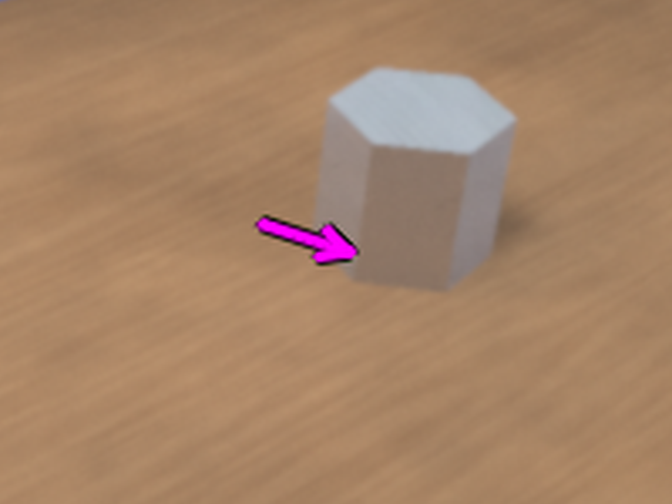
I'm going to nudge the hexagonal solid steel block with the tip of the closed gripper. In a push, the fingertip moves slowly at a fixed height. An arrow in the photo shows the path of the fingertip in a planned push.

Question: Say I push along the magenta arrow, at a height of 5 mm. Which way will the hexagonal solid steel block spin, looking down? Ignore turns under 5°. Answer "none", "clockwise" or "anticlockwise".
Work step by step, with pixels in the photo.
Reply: The push goes from (263, 224) to (348, 252).
In the photo, it goes mostly right.
The center of mass is at (410, 178). Projected to the push's height, it's at (402, 230).
The push's line passes below the center of mass.
Pushing right, below the center of mass, turns it counterclockwise.
Answer: anticlockwise
